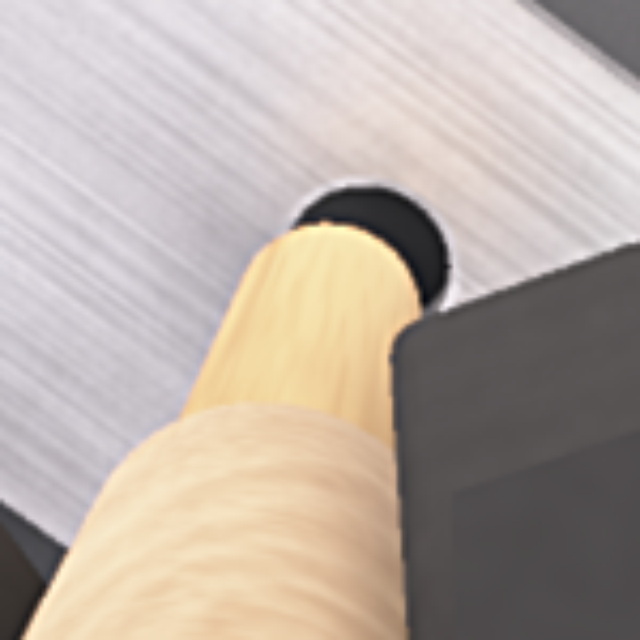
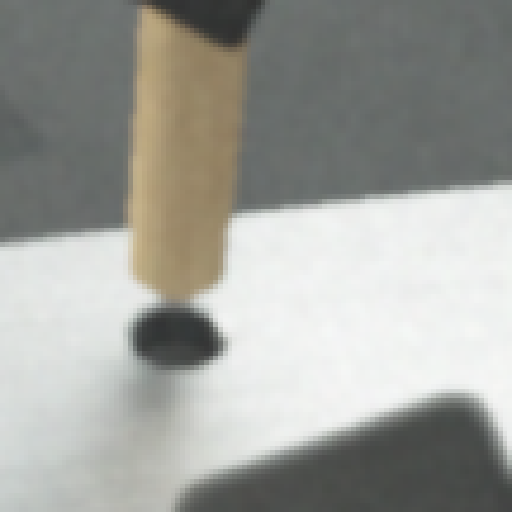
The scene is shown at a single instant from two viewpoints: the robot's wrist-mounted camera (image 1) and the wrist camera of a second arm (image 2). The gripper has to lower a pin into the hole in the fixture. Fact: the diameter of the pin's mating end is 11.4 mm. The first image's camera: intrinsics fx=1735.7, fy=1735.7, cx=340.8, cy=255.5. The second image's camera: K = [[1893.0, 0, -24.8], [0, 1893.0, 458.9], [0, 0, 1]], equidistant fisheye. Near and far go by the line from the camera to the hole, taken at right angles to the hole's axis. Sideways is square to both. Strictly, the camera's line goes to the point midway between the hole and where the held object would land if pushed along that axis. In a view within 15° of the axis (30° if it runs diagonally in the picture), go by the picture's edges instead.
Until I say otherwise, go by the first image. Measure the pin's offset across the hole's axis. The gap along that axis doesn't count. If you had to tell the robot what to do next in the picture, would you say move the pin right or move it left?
I'd say move it right.
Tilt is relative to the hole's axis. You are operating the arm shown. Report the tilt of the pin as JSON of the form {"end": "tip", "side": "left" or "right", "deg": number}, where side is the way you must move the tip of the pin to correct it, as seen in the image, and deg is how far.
{"end": "tip", "side": "right", "deg": 3}
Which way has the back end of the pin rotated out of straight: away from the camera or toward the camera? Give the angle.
Toward the camera, 4°
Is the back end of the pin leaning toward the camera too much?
Yes
